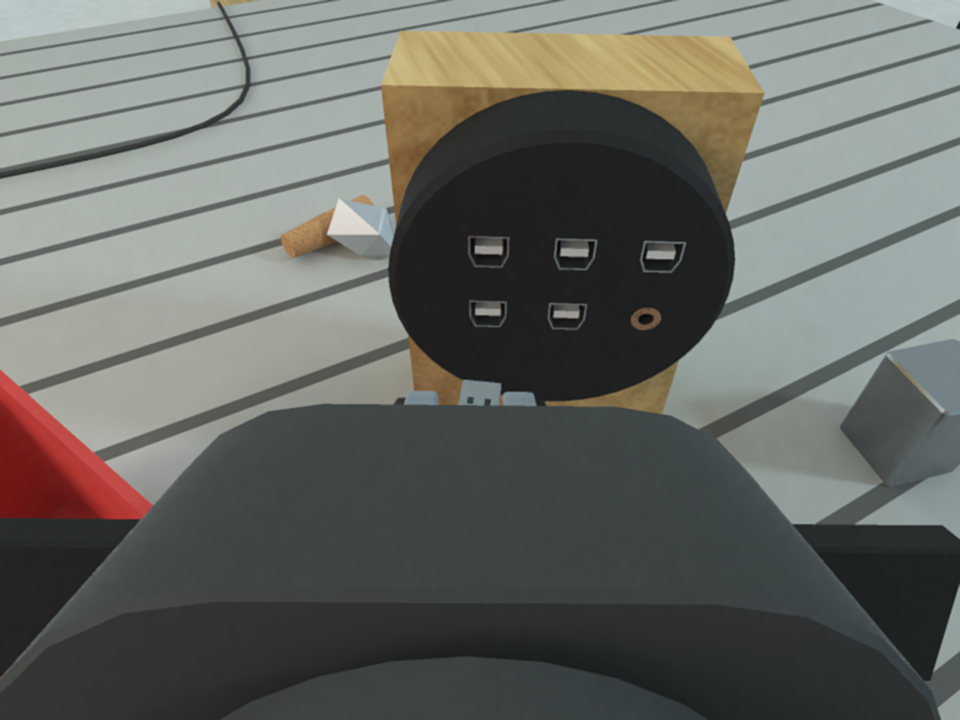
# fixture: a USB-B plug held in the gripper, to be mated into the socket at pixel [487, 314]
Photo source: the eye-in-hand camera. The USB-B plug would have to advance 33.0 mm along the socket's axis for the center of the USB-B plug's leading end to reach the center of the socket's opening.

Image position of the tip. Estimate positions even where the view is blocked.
(481, 392)
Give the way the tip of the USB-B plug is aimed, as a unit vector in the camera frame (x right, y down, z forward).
[0.12, -0.71, 0.70]
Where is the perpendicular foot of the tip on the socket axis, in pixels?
(482, 413)
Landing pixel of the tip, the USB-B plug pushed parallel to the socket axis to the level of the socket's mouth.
(487, 292)
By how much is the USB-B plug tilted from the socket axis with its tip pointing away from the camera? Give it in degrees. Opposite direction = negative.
0
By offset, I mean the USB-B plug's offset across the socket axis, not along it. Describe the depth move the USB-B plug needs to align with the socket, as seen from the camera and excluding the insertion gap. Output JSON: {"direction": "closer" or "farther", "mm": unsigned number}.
{"direction": "farther", "mm": 7}
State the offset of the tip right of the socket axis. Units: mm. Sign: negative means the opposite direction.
0
